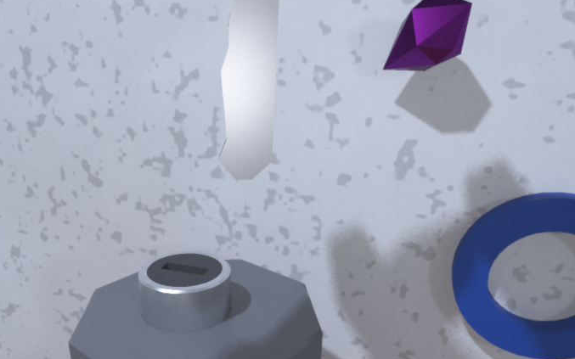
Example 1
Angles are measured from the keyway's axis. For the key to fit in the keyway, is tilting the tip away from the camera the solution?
No
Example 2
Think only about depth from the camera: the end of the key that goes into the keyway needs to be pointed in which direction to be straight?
Toward the camera
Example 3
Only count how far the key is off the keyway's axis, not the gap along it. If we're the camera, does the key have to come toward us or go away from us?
away from us
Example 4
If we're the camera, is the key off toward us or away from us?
toward us
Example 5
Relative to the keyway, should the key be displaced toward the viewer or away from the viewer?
Away from the viewer
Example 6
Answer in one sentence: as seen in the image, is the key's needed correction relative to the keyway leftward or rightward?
Its needed correction is leftward.
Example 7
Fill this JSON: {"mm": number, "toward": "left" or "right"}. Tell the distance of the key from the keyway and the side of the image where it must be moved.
{"mm": 11, "toward": "left"}
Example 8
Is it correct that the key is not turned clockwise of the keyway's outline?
Yes
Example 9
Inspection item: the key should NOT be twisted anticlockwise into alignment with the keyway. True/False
True
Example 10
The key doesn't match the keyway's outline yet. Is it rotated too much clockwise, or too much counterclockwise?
It's rotated too much counterclockwise.
